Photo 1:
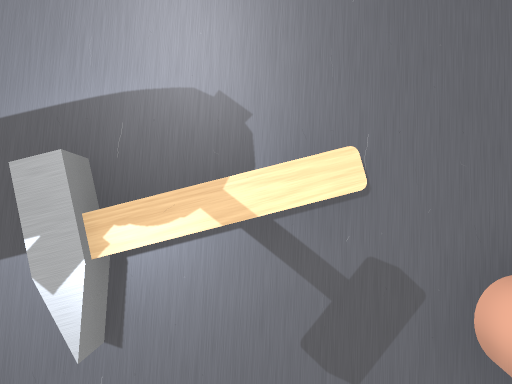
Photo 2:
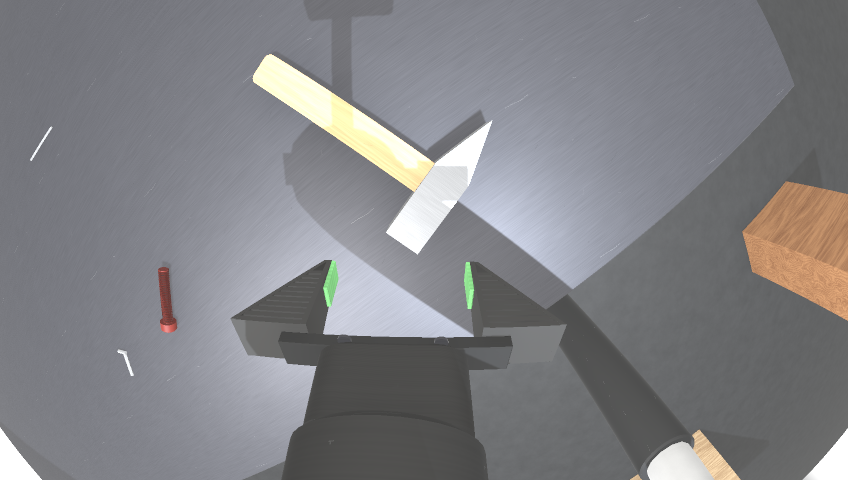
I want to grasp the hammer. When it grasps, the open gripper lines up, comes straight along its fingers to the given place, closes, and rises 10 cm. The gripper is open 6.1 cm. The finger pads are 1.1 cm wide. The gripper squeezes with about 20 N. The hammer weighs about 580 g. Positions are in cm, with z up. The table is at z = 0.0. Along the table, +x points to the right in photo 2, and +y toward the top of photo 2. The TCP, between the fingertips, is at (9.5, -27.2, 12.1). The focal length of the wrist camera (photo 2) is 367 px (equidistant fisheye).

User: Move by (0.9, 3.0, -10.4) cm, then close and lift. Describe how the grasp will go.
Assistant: A finger hits the hammer on the way in.

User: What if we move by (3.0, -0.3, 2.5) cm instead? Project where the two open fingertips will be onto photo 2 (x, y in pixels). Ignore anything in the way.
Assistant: (396, 297) and (540, 296)

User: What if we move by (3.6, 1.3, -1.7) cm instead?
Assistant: (412, 235) and (529, 236)

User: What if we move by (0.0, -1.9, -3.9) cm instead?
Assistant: (353, 278) and (456, 279)

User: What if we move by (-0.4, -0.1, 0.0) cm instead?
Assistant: (329, 270) and (456, 272)
